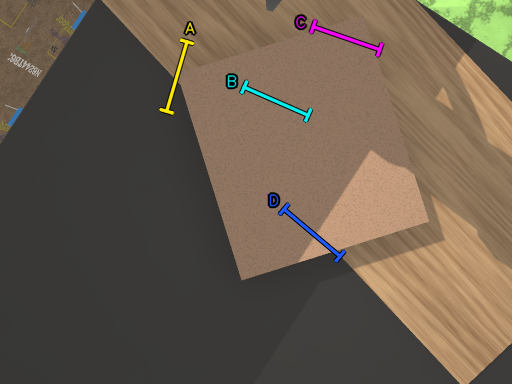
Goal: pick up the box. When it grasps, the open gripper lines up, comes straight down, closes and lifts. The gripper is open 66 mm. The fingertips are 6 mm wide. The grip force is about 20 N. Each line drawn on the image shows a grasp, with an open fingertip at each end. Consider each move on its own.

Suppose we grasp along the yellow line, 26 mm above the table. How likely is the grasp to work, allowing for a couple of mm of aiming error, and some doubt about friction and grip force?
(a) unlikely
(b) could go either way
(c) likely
a

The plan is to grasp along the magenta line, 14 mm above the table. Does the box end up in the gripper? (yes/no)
no
